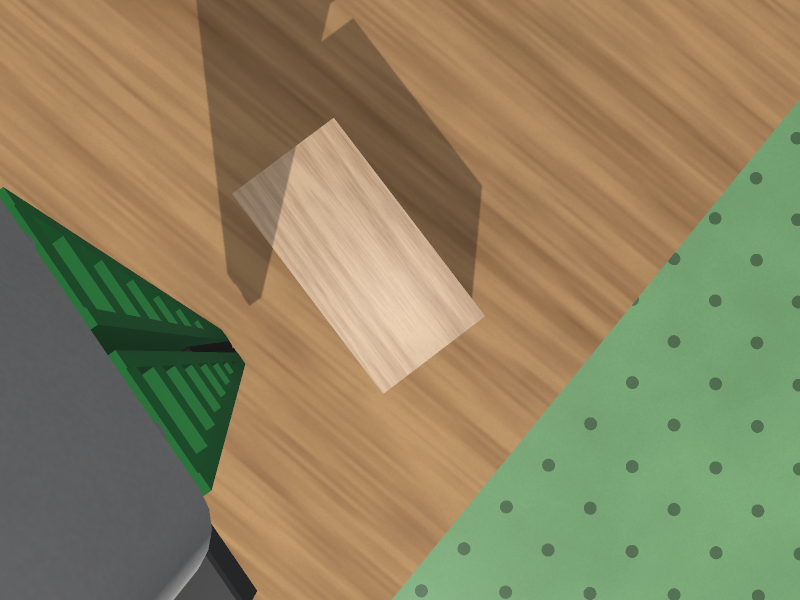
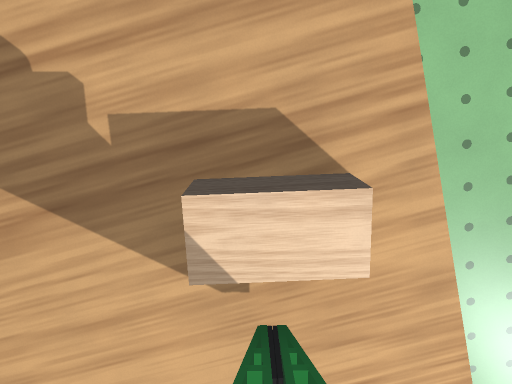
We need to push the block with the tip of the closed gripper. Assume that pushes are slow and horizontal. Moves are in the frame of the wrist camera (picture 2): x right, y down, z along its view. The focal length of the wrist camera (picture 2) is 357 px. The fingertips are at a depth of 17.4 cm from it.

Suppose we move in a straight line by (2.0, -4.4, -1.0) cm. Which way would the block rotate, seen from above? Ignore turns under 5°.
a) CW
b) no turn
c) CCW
c

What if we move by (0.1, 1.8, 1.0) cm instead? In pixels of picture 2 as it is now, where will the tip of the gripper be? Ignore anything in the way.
(273, 357)

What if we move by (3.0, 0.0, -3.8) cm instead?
(355, 368)

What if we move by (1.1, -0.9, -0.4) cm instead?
(295, 313)
